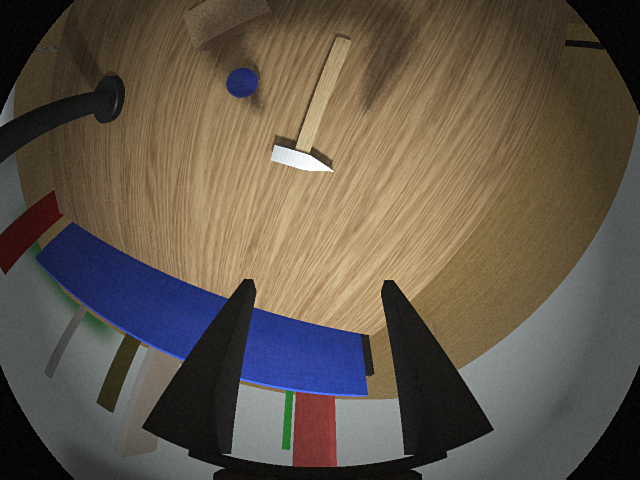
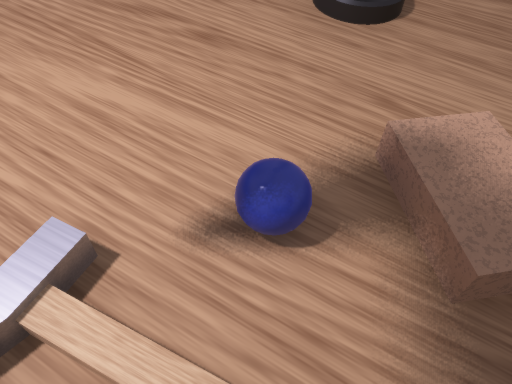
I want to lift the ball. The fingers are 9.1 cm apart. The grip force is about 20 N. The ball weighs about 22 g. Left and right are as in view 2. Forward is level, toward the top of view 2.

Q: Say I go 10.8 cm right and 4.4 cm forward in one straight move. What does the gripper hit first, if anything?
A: Nothing
